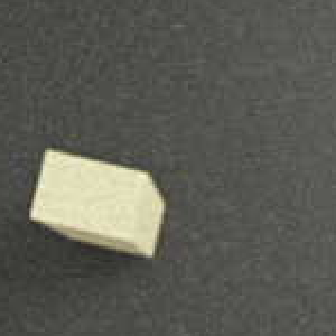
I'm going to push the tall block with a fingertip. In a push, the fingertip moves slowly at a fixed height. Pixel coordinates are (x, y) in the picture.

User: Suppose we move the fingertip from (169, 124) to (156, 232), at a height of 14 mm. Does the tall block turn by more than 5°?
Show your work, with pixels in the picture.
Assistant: In the picture, it goes mostly down.
The center of mass is at (105, 210). Projected to the push's height, it's at (115, 218).
The push's line passes right of the center of mass.
Pushing down, right of the center of mass, turns it clockwise.
Answer: Yes
